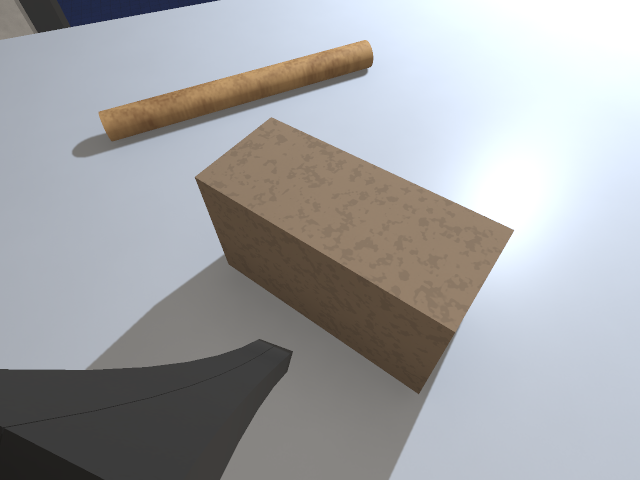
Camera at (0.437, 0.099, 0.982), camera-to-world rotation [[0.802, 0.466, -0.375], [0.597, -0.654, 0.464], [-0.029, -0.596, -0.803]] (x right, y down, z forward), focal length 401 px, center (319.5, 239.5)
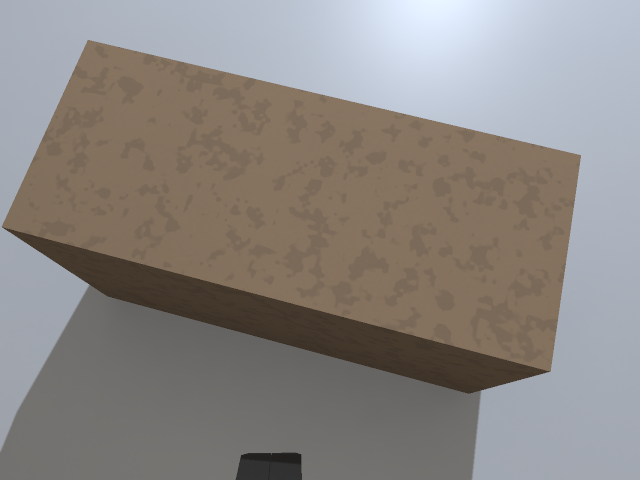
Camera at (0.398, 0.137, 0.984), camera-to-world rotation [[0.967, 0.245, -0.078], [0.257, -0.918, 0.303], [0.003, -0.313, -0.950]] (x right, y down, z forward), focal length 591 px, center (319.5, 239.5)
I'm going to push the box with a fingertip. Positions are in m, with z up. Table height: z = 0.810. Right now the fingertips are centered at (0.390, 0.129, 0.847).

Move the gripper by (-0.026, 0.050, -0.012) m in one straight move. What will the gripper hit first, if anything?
The box
